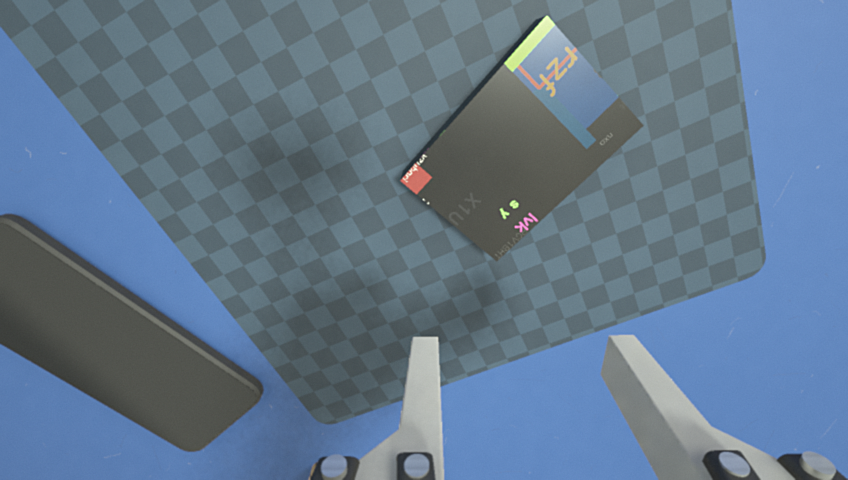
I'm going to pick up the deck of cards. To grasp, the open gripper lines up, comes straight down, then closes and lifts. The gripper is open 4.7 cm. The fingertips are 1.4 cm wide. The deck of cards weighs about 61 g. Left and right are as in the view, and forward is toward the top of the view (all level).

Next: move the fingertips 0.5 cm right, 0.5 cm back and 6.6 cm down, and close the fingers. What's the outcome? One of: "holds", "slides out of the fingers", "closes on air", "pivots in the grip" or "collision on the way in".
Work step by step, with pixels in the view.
Open fingertips: (444, 263) and (551, 262)
Their height above the table: 2.4 cm
Way in: clear.
Between the pads: nothing. They close 0.8 cm short of it.
Answer: closes on air

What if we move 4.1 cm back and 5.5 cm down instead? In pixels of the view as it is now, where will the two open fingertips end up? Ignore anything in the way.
(433, 346) and (538, 345)

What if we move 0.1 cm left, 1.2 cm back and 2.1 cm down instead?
(433, 342) and (570, 341)

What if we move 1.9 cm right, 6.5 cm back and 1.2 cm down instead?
(484, 471) and (609, 470)

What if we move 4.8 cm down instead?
(434, 273) and (554, 272)
